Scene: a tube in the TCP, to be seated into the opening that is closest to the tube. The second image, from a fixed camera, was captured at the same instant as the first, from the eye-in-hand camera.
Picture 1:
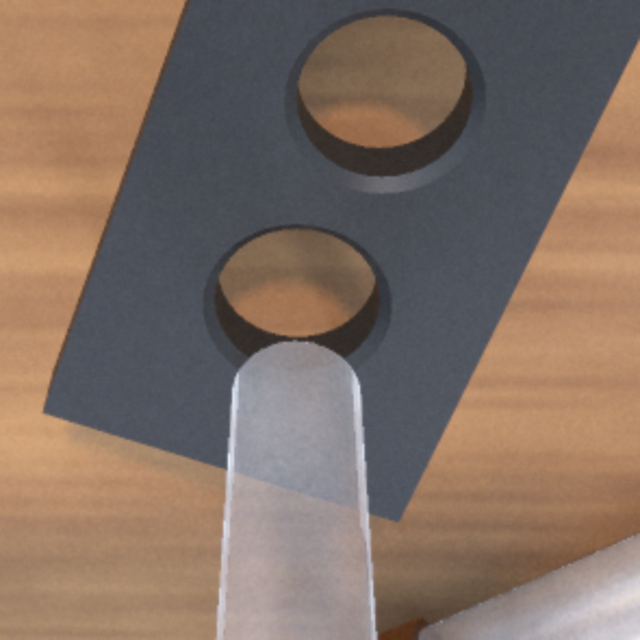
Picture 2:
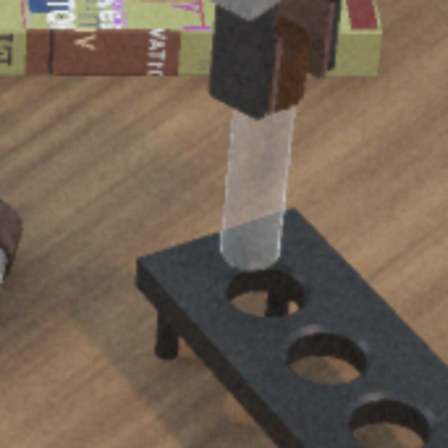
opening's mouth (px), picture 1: (297, 307)
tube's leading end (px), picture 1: (296, 389)
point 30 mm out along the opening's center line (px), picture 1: (297, 514)
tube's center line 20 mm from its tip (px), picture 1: (296, 533)
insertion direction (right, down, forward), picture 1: [0.03, -0.42, 0.91]
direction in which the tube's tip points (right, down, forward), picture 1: [0.03, -0.42, 0.91]
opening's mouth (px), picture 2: (266, 288)
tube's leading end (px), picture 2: (249, 254)
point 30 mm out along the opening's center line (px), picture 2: (279, 170)
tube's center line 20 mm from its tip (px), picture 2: (257, 175)
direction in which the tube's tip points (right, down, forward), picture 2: [-0.01, 0.75, 0.67]
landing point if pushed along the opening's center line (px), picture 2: (247, 277)
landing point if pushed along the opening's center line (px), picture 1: (296, 352)

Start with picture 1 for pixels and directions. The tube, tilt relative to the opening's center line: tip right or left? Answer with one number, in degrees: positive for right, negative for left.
0

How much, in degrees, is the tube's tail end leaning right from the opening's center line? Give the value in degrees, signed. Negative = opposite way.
0

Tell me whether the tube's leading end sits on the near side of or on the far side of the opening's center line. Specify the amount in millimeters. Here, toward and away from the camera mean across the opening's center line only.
far side, 5 mm

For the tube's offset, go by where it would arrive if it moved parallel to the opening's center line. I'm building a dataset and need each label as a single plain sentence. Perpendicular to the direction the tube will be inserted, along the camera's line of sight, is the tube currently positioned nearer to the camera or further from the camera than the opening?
It is positioned further from the camera.

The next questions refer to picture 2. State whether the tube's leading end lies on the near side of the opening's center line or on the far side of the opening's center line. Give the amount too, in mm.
far side, 3 mm

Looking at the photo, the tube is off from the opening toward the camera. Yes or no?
No
